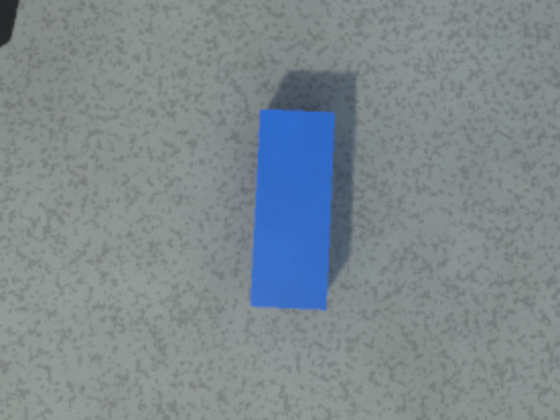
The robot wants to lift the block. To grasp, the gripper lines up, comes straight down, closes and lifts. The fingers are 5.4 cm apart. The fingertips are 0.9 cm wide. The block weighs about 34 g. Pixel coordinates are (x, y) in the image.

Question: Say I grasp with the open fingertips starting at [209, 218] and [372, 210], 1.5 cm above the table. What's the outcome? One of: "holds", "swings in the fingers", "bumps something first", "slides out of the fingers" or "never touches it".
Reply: holds
